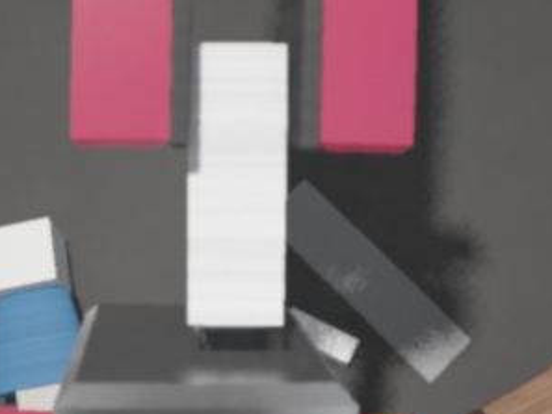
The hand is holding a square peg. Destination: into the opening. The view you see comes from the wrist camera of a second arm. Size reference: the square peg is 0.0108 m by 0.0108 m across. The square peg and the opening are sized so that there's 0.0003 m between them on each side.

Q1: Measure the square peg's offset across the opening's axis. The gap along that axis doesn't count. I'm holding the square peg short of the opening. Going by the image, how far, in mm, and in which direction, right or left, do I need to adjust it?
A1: 1.1 mm, right

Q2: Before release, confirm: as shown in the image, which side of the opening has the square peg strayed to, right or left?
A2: Left

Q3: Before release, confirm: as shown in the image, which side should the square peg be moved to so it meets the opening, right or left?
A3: Right

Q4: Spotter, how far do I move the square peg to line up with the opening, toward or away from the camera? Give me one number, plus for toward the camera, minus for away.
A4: -1.6 mm

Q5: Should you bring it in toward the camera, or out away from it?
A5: Out away from it

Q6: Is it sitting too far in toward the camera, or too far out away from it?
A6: Too far in toward the camera
